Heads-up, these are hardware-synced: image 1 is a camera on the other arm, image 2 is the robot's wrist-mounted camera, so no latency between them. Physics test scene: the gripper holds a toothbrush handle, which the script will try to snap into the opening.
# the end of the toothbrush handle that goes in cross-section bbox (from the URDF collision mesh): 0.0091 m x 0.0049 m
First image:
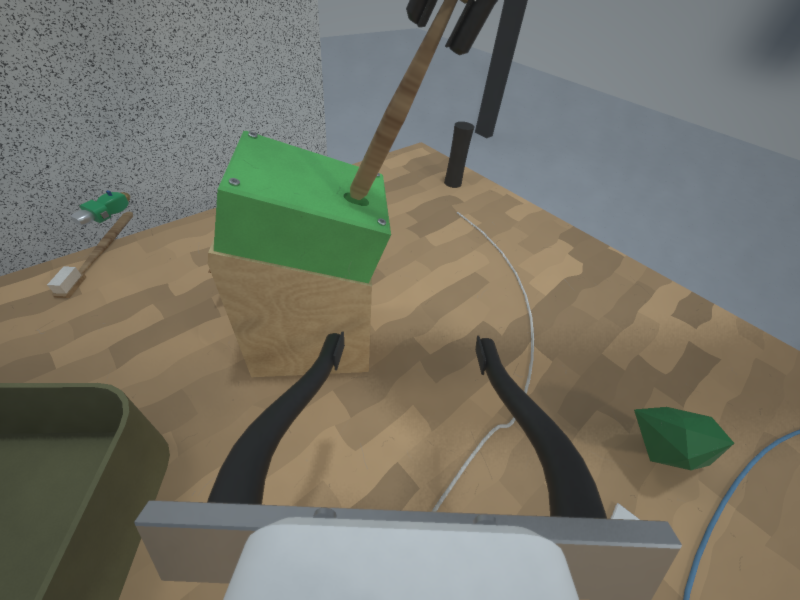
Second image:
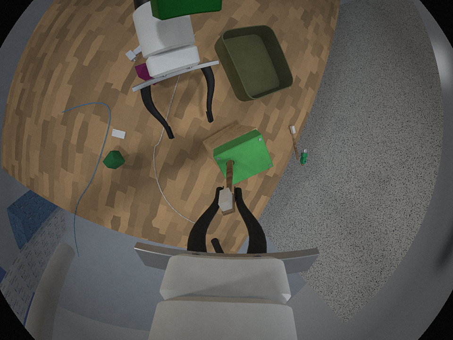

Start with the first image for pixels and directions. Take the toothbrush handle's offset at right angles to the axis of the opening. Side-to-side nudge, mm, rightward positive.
0.8 mm
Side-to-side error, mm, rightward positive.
-0.8 mm
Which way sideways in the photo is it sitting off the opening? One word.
left
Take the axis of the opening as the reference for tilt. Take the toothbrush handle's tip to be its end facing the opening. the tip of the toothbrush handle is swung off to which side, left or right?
left
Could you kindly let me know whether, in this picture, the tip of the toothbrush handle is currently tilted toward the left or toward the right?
The tip is tilted toward the left.
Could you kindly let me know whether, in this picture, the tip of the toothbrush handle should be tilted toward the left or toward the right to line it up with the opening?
The tip should be tilted toward the right.
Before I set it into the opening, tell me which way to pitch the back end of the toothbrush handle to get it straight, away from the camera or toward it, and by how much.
Away from the camera by 2°
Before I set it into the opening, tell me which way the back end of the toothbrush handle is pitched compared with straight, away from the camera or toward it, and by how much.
Toward the camera by 2°
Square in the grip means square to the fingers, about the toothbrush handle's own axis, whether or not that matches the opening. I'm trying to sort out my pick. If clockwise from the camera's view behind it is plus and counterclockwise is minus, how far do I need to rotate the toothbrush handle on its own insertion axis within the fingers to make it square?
26°
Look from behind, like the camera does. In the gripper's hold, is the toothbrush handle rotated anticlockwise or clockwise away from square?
It's rotated anticlockwise by 26 degrees.
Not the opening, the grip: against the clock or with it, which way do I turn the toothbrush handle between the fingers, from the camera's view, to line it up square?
with
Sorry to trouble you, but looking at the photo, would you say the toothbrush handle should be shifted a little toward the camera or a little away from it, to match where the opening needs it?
away
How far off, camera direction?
6.8 mm too close to the camera.
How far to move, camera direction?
6.8 mm away from the camera.
